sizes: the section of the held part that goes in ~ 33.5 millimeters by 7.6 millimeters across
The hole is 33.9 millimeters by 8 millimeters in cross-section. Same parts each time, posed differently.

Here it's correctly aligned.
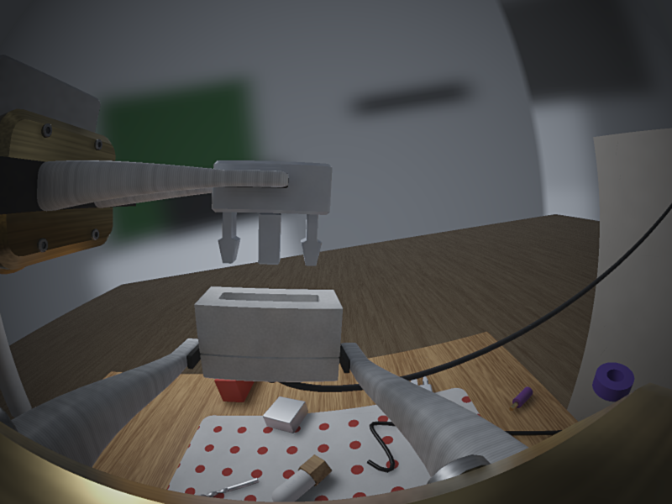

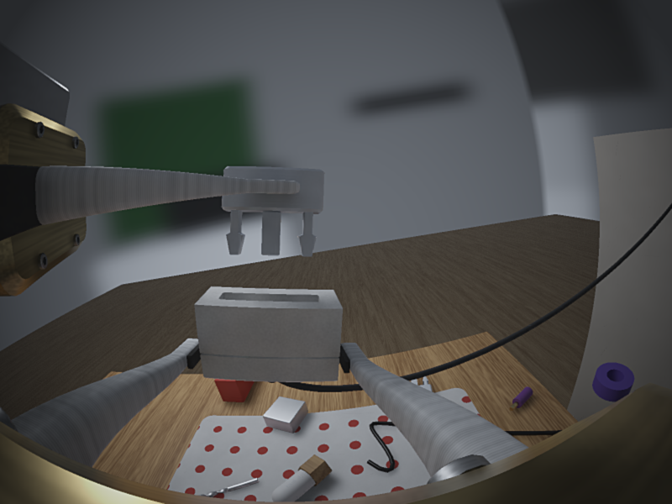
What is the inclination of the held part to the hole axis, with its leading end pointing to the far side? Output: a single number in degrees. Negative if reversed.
-6

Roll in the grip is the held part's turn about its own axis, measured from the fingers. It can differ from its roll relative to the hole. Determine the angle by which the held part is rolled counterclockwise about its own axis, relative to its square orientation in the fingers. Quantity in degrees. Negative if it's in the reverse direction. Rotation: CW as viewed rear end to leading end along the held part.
-19

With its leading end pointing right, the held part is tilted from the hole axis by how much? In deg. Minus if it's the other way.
0

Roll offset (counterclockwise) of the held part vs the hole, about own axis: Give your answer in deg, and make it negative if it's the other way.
2

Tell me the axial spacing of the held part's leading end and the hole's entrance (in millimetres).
12.1

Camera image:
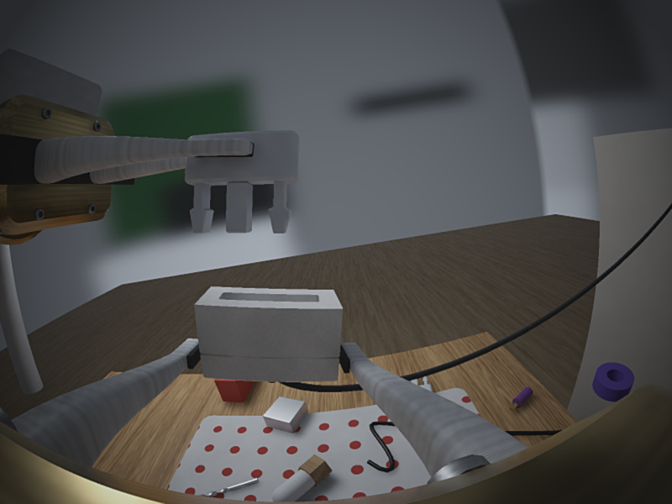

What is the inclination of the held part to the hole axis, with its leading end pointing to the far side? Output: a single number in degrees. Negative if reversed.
-3

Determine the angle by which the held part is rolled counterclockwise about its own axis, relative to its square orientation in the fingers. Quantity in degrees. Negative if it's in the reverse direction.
-1

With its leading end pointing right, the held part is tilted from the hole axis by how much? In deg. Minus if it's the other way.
1

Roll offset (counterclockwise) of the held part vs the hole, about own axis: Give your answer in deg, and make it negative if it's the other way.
-5

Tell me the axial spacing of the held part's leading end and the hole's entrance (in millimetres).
21.4

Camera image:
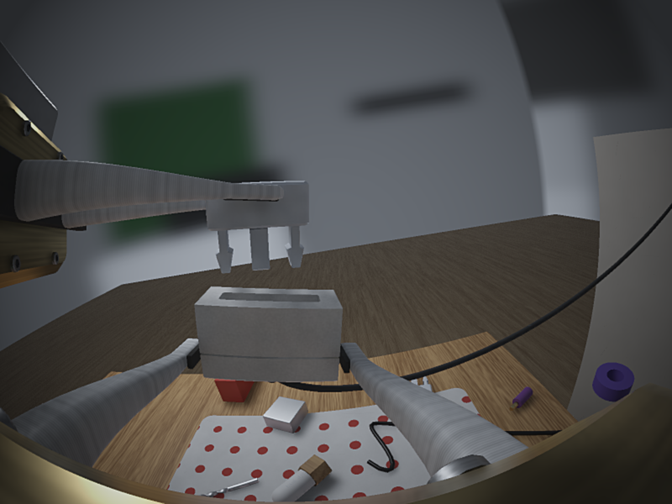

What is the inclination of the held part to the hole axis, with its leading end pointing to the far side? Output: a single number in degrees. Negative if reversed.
7

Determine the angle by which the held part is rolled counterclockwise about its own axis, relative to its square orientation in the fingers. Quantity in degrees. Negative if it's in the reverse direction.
-16

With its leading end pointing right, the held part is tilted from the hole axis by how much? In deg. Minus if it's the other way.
4

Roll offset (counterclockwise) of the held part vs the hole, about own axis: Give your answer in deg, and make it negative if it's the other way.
9

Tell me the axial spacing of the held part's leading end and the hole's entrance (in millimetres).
6.8

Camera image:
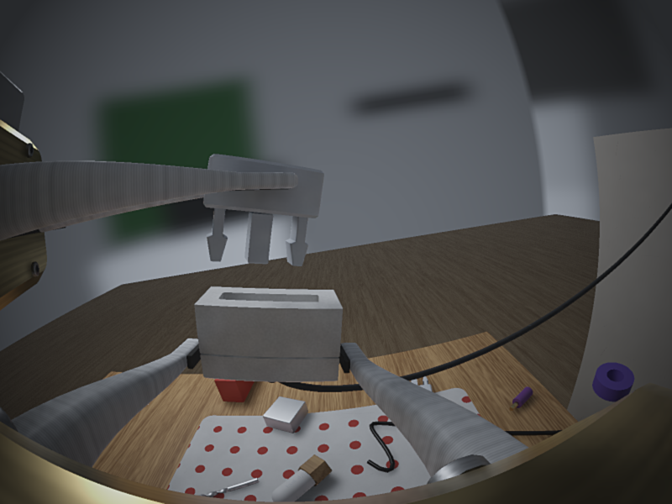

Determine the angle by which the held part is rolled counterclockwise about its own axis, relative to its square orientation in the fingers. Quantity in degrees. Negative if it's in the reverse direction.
-11

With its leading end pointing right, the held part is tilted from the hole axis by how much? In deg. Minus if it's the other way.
-5

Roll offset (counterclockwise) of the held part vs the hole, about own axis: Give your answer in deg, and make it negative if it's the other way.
17

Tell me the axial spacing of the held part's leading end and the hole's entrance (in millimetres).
12.1

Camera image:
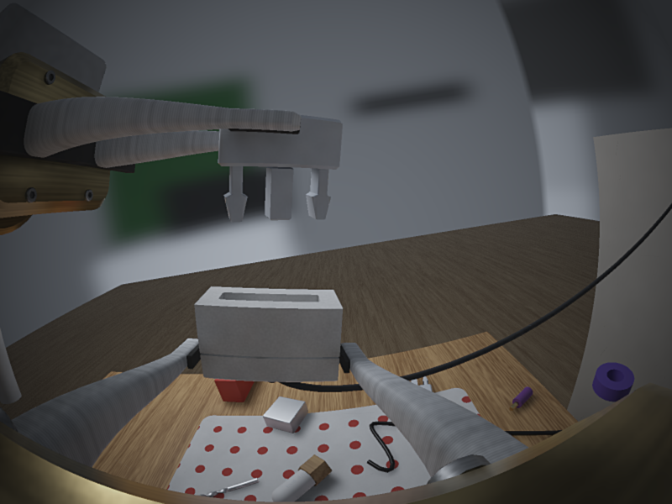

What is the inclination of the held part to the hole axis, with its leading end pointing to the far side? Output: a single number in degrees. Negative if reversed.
9

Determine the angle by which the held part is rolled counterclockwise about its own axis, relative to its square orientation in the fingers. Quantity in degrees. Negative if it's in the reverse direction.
17

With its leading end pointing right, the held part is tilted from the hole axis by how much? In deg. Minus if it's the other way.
0

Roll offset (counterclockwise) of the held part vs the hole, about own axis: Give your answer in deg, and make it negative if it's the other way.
17

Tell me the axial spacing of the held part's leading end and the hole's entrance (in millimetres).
26.5
